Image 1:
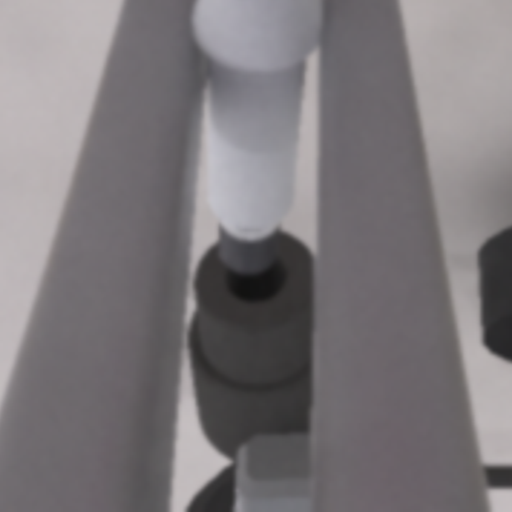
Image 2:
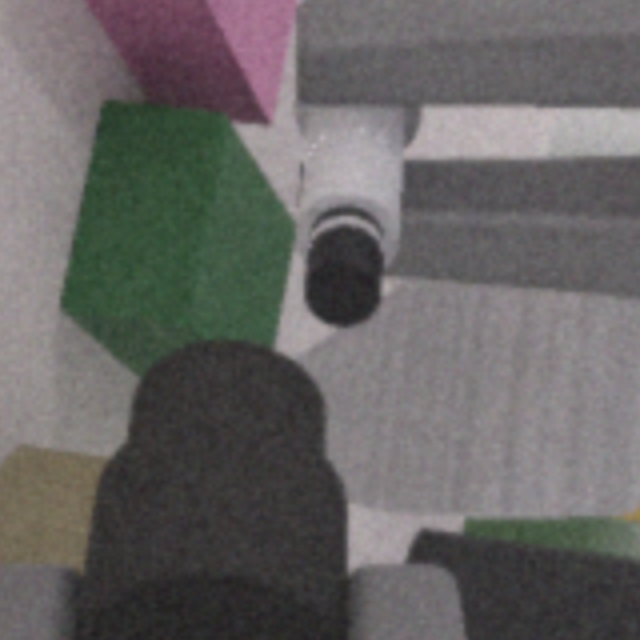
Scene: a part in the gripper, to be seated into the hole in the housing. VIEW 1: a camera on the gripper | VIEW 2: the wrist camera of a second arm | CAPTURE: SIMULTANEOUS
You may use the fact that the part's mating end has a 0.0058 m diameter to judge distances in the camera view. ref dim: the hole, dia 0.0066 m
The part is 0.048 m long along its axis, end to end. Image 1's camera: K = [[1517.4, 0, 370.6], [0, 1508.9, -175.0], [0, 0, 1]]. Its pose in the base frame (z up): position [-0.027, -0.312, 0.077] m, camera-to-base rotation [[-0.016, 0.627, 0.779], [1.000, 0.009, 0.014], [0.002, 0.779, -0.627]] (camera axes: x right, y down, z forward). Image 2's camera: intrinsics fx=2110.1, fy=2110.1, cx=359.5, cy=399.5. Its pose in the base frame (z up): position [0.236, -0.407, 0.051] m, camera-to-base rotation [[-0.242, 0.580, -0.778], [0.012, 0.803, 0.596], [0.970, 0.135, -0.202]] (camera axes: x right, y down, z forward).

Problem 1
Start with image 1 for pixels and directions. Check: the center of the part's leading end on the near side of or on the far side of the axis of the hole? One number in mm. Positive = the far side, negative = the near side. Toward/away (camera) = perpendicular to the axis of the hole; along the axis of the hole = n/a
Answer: -7.6
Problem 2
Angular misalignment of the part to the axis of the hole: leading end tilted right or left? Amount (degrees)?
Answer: 5 degrees left
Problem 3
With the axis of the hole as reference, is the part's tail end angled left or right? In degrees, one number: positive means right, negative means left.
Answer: 5
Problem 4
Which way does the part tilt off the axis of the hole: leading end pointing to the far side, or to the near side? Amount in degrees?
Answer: 3 degrees to the far side
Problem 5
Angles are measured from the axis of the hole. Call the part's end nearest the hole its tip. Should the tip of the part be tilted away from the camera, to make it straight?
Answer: No
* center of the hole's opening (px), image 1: (256, 275)
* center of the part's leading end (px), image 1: (248, 248)
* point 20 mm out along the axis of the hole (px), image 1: (243, 149)
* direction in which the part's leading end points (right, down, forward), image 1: [-0.08, 0.77, 0.63]
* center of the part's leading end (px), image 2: (342, 295)
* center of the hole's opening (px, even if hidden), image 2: (229, 413)
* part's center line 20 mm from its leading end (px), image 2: (352, 171)
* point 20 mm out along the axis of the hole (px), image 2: (242, 247)
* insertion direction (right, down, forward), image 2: [0.00, 0.62, -0.78]
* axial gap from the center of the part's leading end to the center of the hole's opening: 14.5 mm
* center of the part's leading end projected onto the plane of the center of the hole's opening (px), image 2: (340, 419)
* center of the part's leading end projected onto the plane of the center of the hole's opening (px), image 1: (257, 338)
